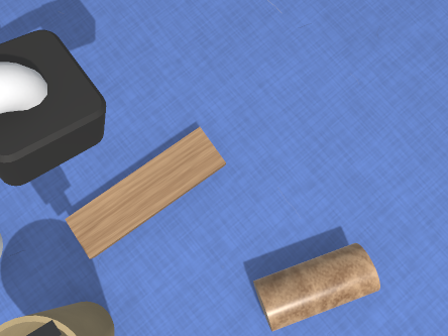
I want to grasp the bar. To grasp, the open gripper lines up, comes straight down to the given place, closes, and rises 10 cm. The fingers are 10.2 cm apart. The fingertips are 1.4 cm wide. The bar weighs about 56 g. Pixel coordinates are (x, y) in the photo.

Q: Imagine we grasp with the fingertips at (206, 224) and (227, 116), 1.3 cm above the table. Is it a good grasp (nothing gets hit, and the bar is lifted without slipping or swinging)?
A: No.
